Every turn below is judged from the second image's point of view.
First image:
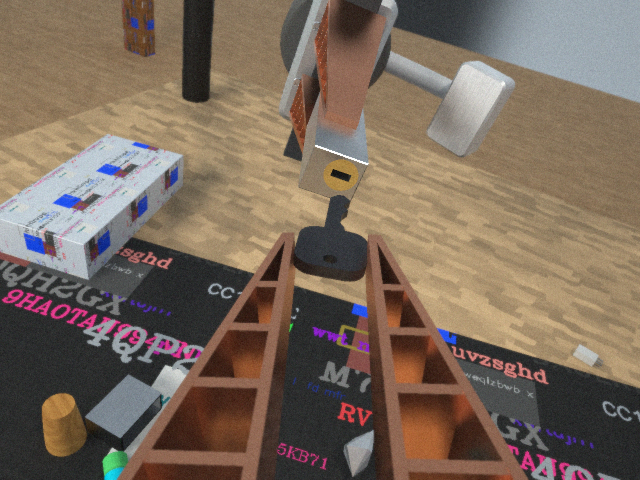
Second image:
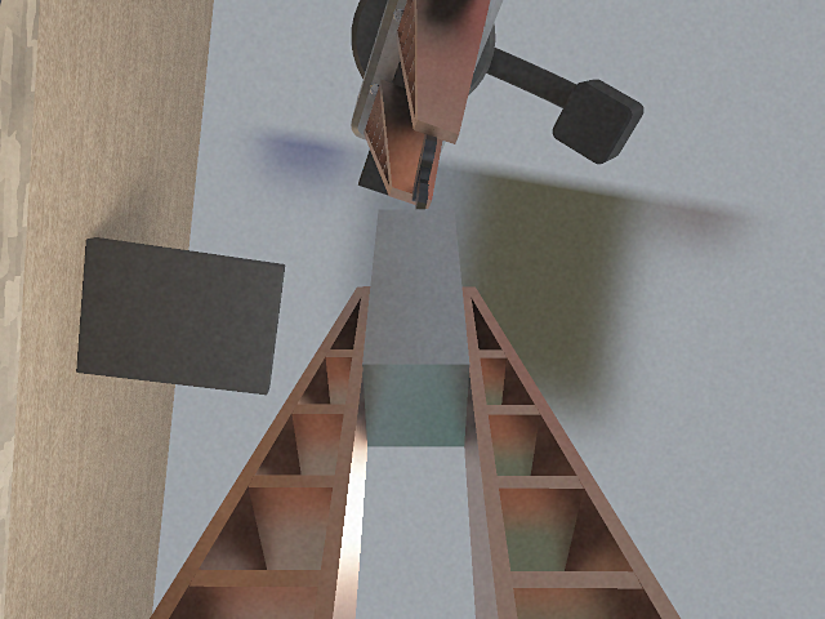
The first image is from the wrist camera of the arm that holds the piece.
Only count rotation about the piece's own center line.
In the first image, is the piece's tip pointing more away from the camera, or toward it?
Away
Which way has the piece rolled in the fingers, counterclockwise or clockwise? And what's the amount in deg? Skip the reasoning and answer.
8° counterclockwise
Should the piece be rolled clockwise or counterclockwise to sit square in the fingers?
Clockwise
